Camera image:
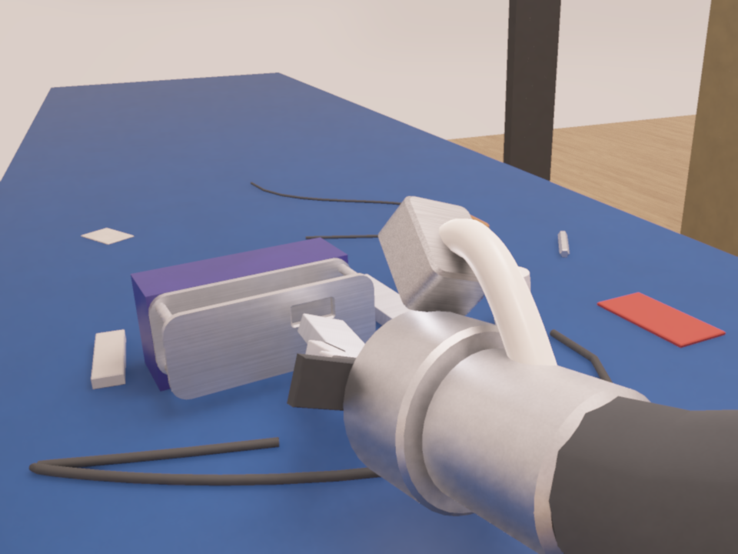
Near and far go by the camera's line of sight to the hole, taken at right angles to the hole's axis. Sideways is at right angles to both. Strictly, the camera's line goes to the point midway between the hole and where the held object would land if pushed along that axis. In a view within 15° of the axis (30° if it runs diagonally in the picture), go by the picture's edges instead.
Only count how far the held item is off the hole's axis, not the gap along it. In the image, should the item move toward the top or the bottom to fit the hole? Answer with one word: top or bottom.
top
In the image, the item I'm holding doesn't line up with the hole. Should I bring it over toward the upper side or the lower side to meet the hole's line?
upper
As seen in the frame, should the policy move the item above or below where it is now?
Above
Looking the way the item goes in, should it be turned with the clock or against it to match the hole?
Against it
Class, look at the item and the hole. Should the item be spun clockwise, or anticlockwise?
anticlockwise
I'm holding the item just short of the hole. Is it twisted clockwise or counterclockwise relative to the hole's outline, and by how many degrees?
Clockwise, 22 degrees.
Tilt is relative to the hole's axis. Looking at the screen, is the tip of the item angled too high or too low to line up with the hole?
Too high
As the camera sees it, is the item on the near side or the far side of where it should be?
the far side
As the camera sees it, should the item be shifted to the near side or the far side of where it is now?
the near side
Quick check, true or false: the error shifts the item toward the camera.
False
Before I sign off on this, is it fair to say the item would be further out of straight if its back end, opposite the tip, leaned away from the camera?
No
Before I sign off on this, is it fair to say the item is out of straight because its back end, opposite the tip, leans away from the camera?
No
